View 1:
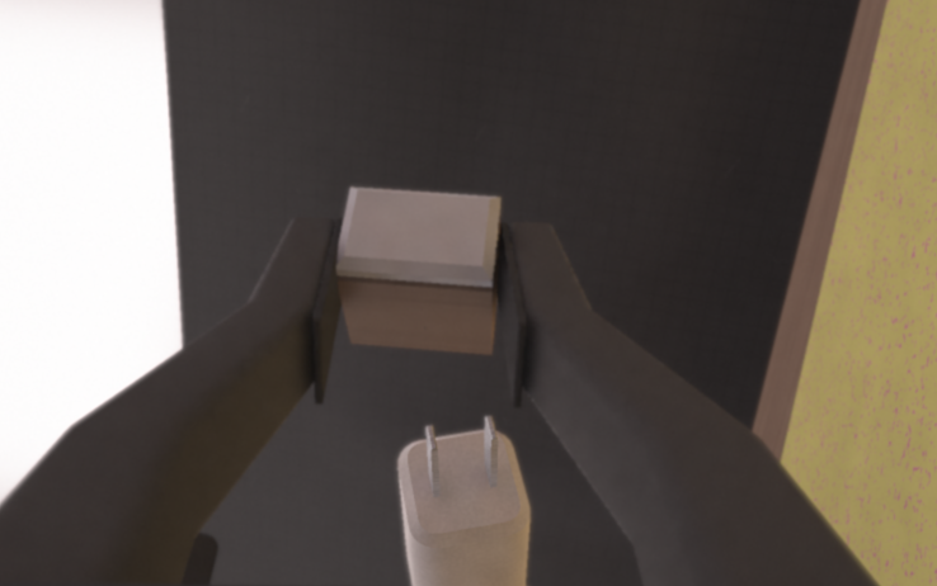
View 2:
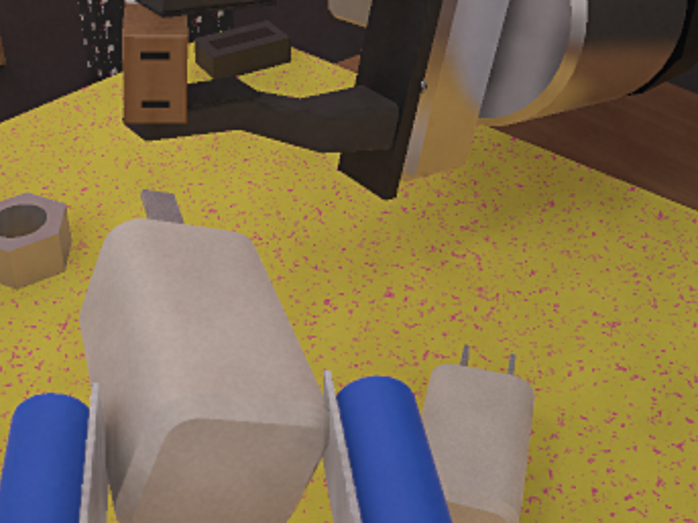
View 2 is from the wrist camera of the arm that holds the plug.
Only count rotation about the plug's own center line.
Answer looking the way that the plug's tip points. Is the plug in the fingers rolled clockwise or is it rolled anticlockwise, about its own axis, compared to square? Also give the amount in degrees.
clockwise, 21°
